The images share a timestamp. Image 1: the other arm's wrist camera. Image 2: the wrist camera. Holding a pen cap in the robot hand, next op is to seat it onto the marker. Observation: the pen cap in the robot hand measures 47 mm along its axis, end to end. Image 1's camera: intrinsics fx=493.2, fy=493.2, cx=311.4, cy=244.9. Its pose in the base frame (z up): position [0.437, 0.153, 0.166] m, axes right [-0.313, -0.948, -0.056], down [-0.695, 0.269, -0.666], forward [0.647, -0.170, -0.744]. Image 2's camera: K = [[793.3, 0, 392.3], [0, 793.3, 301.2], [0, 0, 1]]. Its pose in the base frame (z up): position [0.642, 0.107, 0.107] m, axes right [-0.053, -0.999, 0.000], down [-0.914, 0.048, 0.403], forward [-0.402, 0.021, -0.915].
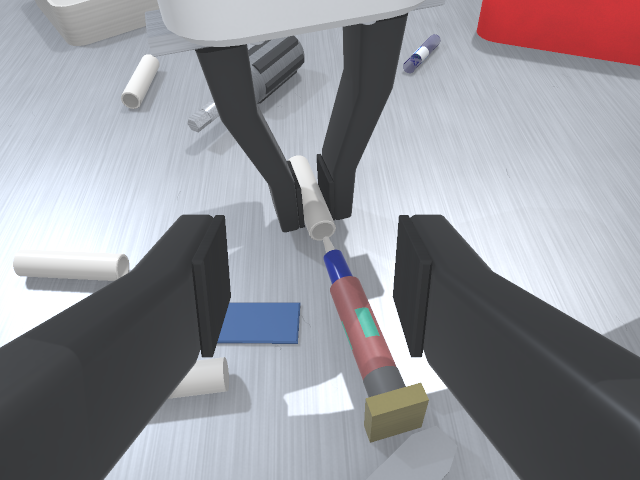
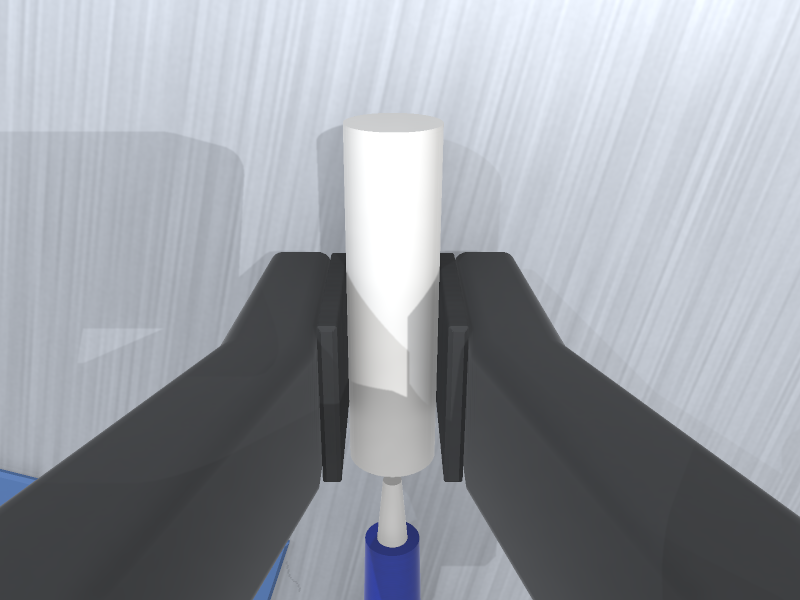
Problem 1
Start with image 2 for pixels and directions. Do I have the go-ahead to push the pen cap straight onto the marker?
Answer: Yes. It's lined up and straight, so slide it straight on.
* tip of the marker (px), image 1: [325, 238]
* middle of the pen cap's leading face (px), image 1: [322, 231]
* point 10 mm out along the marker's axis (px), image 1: [319, 222]
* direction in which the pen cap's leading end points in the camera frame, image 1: [0.26, 0.71, -0.65]
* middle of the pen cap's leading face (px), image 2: [392, 453]
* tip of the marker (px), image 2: [392, 479]
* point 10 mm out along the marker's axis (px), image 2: [392, 420]
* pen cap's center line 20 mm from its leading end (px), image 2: [392, 326]
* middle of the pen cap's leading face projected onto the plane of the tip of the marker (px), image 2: [392, 479]
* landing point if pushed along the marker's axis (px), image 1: [325, 238]
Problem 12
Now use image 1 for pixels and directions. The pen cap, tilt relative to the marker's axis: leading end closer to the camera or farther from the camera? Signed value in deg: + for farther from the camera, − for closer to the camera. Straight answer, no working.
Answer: 0.0
